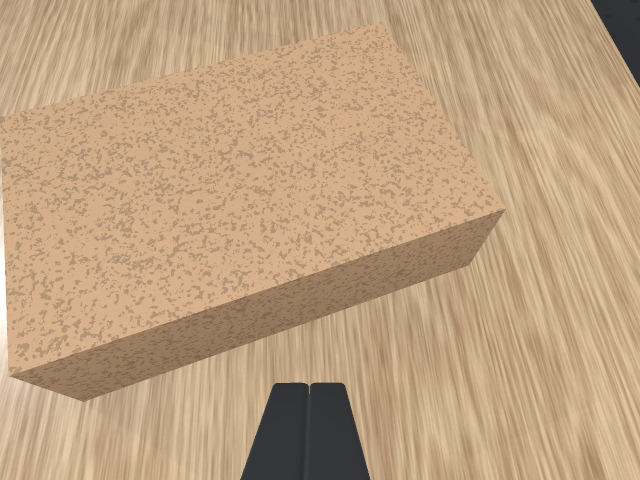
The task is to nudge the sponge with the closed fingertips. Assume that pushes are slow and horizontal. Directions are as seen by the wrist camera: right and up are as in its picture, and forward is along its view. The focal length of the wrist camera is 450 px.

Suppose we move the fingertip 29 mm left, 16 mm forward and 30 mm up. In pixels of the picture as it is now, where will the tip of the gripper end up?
(202, 271)

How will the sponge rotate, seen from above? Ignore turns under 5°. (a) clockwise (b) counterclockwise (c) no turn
a
